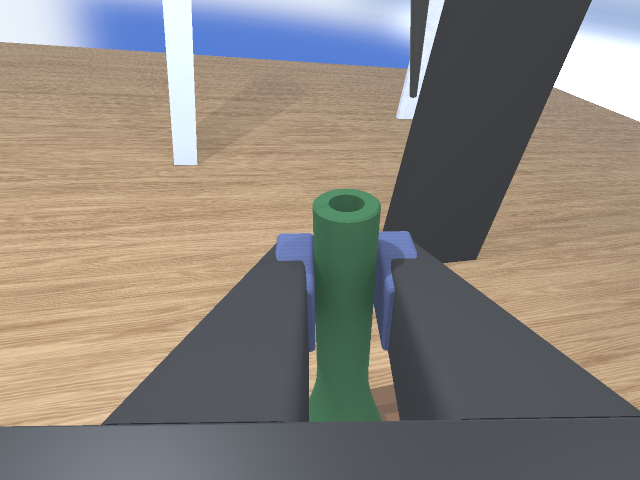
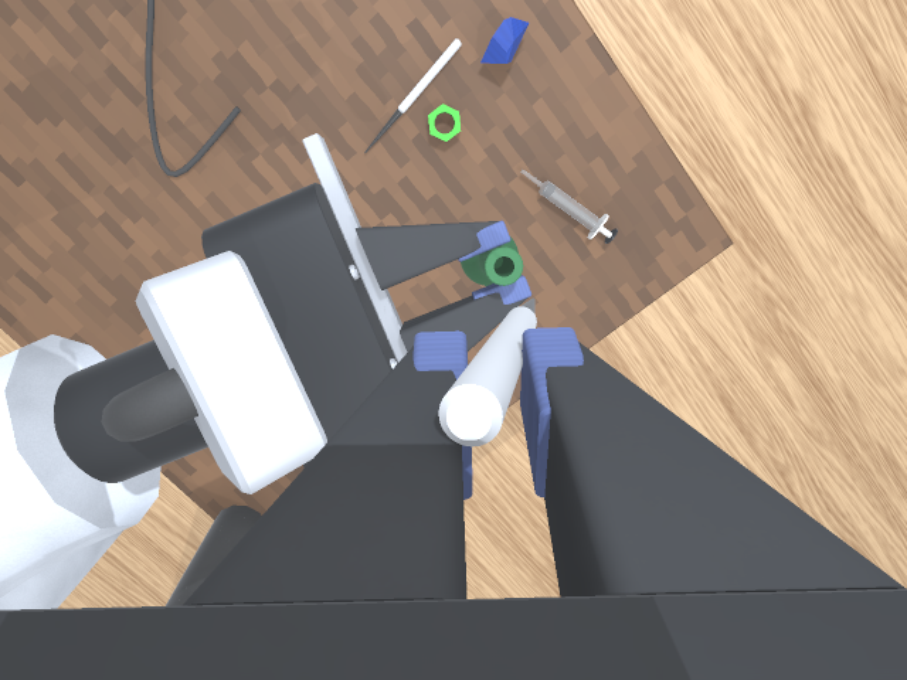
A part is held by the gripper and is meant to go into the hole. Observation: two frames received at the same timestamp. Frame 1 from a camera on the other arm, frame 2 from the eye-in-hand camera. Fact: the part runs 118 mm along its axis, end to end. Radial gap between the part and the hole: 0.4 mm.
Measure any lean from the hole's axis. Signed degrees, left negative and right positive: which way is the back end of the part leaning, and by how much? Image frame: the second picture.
-11°
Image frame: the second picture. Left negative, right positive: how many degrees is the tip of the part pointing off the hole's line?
11°
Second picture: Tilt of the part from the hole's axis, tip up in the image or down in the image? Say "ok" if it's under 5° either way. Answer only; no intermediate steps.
ok
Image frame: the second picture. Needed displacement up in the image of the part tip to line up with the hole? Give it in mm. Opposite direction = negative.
9
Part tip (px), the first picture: [413, 96]
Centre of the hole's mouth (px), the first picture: [346, 203]
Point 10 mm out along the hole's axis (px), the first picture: [347, 152]
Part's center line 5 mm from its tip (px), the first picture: [415, 66]
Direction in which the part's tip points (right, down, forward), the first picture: [0.10, 0.73, 0.68]
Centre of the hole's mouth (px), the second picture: [504, 266]
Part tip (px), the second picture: [533, 300]
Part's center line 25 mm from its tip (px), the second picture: [527, 310]
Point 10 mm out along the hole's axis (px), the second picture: [506, 268]
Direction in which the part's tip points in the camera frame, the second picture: [0.21, -0.16, 0.97]
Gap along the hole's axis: 18 mm
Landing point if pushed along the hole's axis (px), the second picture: [525, 293]
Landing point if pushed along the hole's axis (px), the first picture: [402, 193]
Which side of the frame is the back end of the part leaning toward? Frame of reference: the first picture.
Left
